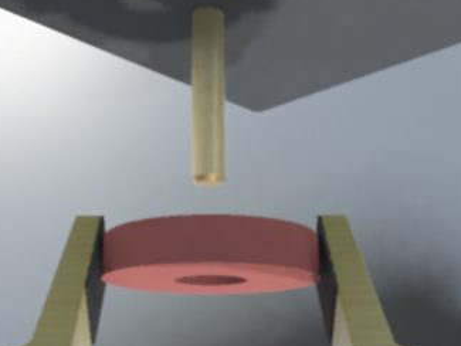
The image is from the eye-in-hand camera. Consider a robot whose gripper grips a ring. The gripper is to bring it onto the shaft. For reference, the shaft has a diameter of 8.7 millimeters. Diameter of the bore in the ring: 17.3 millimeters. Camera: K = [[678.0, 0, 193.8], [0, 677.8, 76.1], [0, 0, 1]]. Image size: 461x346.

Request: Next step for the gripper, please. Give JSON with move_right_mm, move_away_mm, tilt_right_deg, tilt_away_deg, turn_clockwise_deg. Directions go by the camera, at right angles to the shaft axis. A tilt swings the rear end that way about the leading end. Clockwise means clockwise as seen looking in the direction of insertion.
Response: {"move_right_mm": -0.3, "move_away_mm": -2.9, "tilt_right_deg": 0, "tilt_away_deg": 0, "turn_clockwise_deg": 0}
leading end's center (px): x=210, y=238
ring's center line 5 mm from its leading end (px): x=210, y=259
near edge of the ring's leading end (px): x=210, y=213
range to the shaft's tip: 16.8 cm
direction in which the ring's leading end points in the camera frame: [0.00, -0.91, 0.42]
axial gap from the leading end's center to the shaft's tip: 12.6 mm
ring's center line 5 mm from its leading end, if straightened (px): x=210, y=259
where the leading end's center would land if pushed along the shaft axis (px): x=210, y=187
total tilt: 0°
